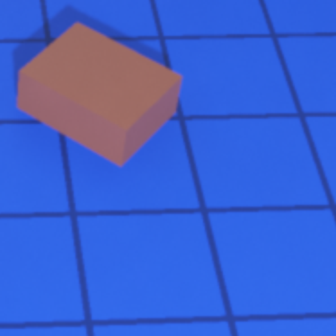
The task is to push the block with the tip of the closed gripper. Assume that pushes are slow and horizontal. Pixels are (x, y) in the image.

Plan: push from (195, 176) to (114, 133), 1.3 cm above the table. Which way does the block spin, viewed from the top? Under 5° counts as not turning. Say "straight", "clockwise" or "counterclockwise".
clockwise
